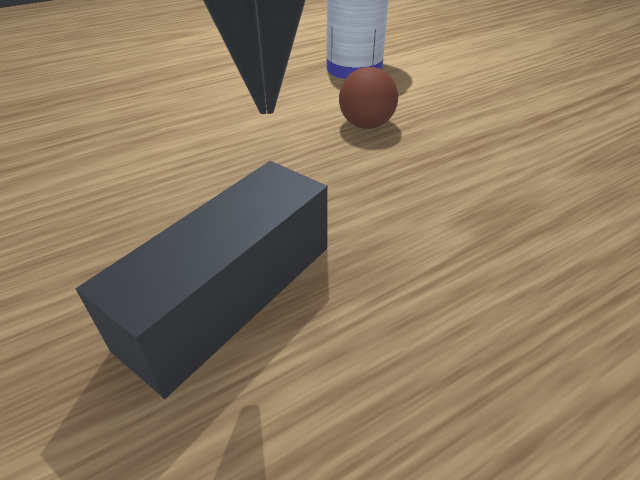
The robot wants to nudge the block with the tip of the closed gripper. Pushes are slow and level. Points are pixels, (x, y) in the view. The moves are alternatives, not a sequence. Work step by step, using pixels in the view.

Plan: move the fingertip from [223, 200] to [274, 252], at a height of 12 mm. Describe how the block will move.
Center of mass: [223, 265]
Looking along the push, its line passes 38 mm left of the center of mass.
Pushing on the left turns it clockwise.
Answer: It slides, and turns clockwise by about 35° (seen from above).

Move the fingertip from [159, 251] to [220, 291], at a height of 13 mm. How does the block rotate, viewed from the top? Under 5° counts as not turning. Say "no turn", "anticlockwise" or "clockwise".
Center of mass: [223, 265]
Looking along the push, its line passes 8 mm right of the center of mass.
Pushing on the right turns it counterclockwise.
Answer: anticlockwise

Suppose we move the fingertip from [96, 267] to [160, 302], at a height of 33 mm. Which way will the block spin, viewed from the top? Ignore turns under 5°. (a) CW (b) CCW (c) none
Center of mass: [223, 265]
Looking along the push, its line passes 43 mm right of the center of mass.
Pushing on the right turns it counterclockwise.
Answer: b

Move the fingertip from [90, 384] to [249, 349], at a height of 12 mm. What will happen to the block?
Center of mass: [223, 265]
Looking along the push, its line passes 52 mm right of the center of mass.
Pushing on the right turns it counterclockwise.
Answer: It slides, and turns counterclockwise by about 30° (seen from above).
